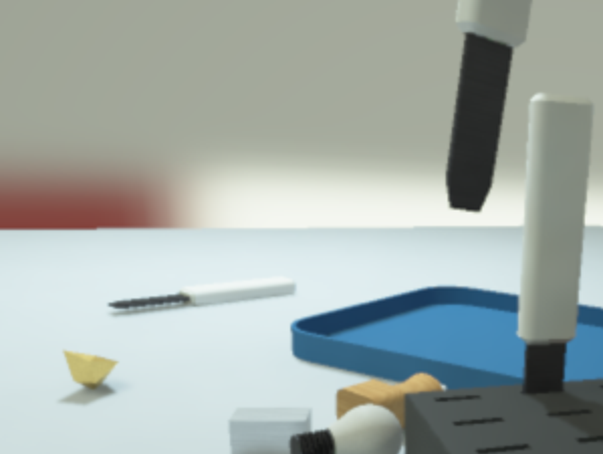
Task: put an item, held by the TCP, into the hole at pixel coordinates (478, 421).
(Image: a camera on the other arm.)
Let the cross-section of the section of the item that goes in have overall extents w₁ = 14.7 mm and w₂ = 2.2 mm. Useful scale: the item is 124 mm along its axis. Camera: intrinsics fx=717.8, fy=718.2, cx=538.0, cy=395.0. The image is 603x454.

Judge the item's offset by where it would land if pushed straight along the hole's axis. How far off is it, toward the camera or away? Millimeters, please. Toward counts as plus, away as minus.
-8 mm
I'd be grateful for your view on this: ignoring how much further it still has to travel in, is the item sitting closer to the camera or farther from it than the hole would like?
farther
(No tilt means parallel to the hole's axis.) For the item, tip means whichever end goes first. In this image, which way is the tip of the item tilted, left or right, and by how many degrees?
Left, 7 degrees
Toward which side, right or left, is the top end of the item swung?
right
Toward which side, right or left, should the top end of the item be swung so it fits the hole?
left
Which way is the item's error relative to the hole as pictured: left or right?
Left
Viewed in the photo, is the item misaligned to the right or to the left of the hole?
Left
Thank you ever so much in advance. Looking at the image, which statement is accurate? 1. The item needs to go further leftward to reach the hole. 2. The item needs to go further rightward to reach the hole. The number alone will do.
2
